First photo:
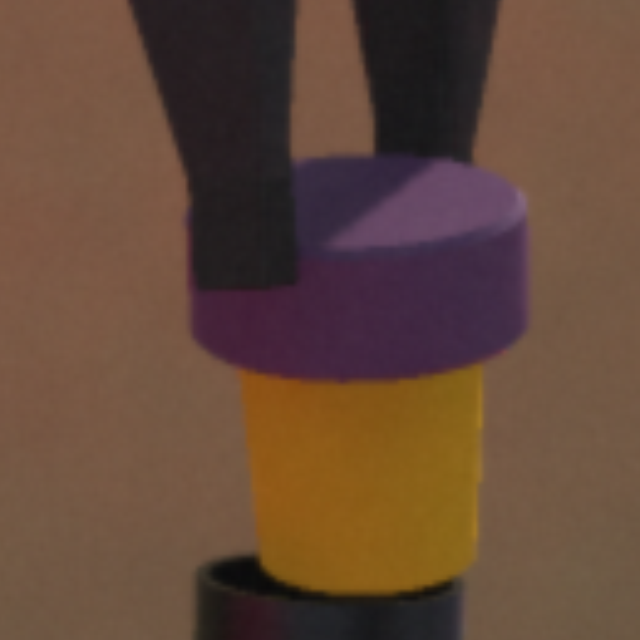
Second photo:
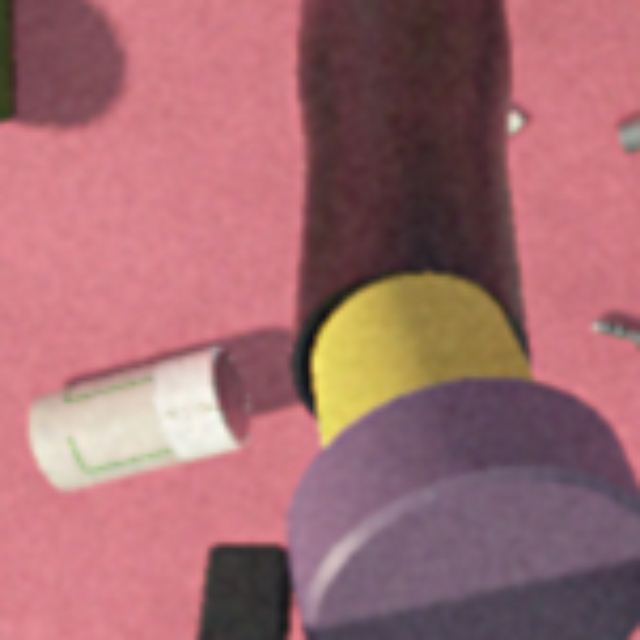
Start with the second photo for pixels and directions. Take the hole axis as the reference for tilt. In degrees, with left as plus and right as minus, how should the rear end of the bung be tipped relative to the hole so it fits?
+10°
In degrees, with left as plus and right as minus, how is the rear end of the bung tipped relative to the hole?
-10°
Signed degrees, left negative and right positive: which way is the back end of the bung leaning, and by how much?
+10°
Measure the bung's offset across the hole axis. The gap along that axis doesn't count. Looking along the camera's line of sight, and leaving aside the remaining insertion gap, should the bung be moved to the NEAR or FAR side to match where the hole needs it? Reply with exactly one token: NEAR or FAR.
FAR
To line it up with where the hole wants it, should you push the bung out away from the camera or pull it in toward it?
Push out
